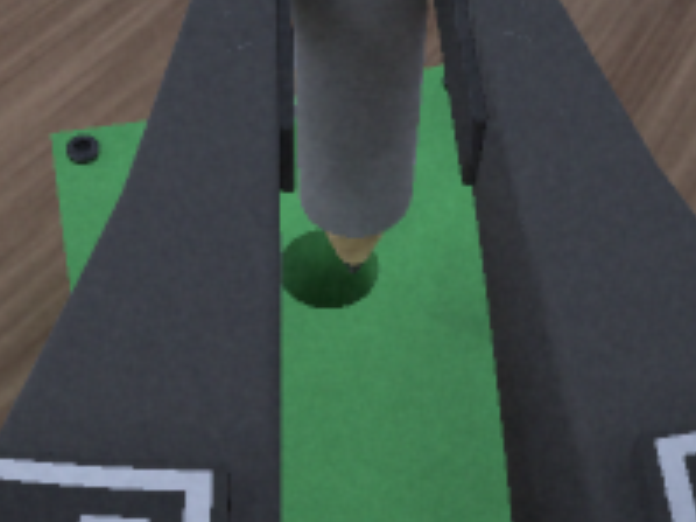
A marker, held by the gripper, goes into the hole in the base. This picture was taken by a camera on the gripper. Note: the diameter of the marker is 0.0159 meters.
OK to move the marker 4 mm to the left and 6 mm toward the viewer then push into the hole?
No. That move goes the wrong way. Tilt the marker's tail end 3 degrees away from the viewer, pivoting on its lower end. Shift the marker 4 mm to the left and 6 mm away from the viewer. Then slide it straight in.
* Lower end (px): [353, 269]
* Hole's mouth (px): [328, 268]
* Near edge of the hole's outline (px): [326, 309]
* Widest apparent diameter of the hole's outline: 101 px
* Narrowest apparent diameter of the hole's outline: 80 px
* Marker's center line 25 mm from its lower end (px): [355, 185]
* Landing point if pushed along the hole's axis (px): [351, 298]
